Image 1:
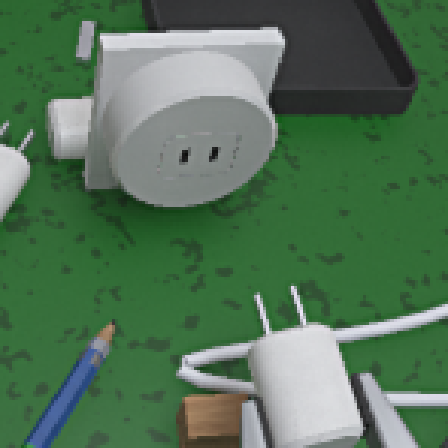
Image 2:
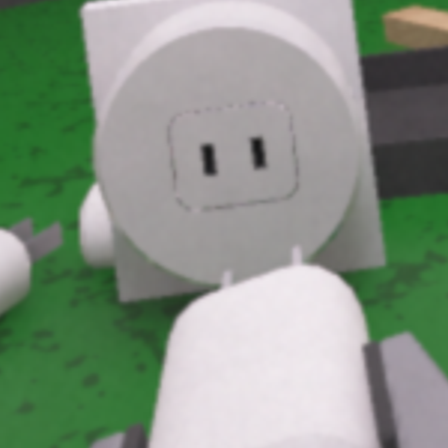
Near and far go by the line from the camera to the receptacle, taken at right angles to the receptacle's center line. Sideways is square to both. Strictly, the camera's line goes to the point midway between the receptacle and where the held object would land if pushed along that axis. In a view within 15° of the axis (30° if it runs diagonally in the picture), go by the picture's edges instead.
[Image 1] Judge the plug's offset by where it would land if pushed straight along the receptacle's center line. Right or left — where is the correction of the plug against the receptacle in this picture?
Left
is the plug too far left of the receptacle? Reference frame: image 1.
no
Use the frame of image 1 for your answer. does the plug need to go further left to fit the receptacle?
yes
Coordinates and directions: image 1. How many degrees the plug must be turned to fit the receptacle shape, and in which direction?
12° clockwise
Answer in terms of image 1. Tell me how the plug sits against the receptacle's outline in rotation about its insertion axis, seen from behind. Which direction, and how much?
Counterclockwise, 12 degrees
